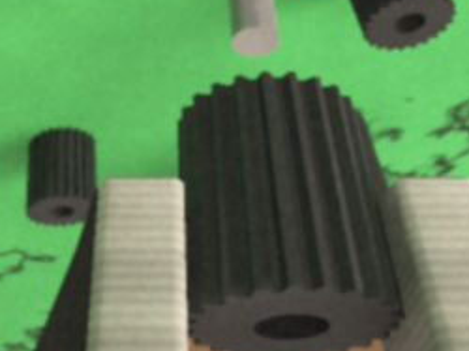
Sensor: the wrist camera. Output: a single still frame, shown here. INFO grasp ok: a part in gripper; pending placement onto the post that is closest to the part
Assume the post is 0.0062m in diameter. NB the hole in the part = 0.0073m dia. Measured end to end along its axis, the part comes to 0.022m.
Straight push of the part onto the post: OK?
Yes. It's lined up and straight, so slide it straight on.
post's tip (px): (255, 42)
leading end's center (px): (265, 122)
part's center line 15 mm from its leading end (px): (282, 254)
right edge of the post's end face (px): (279, 39)
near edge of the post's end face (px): (253, 27)
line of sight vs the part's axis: 59°
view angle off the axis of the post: 53°
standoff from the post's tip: 11.7 mm
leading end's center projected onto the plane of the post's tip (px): (256, 42)
